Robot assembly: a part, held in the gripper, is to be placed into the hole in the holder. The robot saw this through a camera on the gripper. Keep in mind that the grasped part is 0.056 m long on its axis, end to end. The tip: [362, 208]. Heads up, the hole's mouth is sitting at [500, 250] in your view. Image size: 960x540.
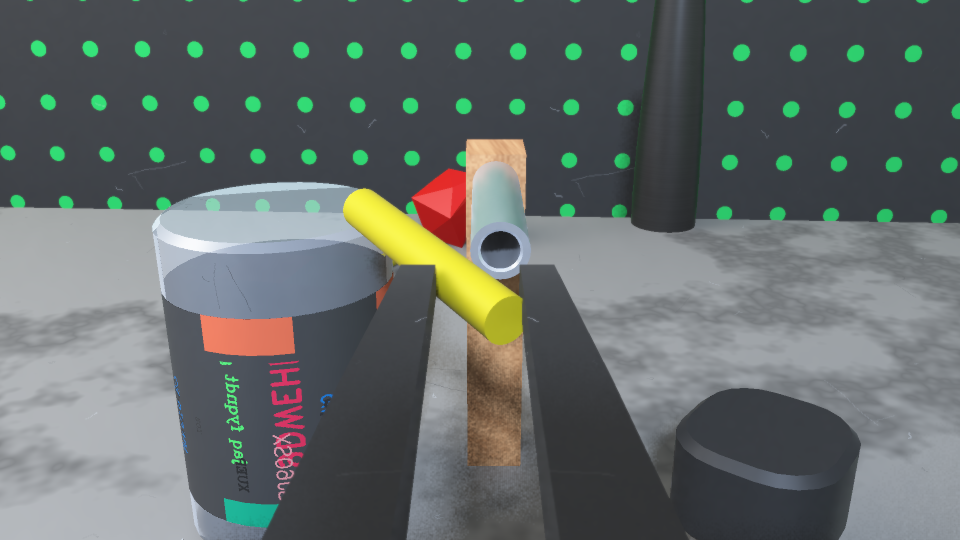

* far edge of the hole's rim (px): [496, 269]
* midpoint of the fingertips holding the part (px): [477, 279]
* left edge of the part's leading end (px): [343, 207]
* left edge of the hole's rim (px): [481, 247]
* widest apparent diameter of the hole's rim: 40 px
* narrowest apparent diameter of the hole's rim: 37 px
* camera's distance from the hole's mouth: 18.3 cm
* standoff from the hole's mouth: 5 mm
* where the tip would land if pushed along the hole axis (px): [365, 201]
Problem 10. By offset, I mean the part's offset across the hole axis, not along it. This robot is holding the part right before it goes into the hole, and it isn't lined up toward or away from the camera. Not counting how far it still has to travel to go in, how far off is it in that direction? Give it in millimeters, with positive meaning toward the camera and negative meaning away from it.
+6 mm
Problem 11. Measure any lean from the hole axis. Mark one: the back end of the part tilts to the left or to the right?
right
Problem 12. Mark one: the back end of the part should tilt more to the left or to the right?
left
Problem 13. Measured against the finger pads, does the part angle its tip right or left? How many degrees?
left, 31°
